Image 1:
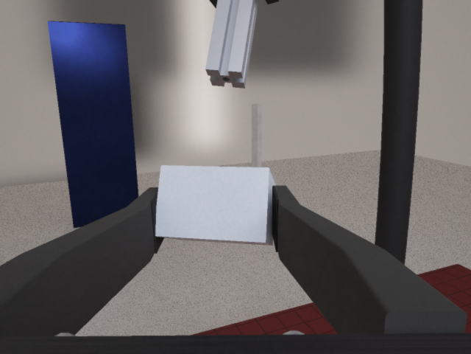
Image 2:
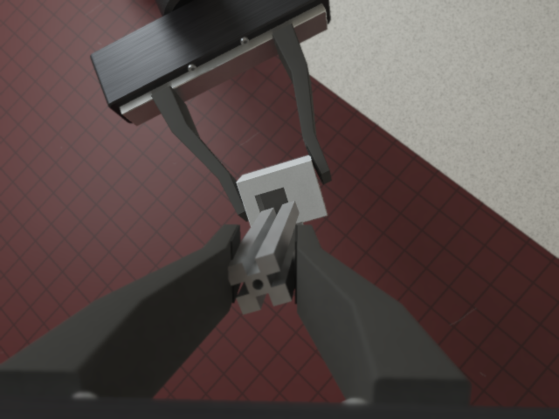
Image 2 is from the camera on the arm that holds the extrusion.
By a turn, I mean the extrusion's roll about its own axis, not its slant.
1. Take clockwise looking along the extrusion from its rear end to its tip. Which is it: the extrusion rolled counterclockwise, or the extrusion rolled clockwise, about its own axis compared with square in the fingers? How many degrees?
20° counterclockwise

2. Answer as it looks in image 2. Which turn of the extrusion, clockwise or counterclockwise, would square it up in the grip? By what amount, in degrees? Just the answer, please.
20° clockwise
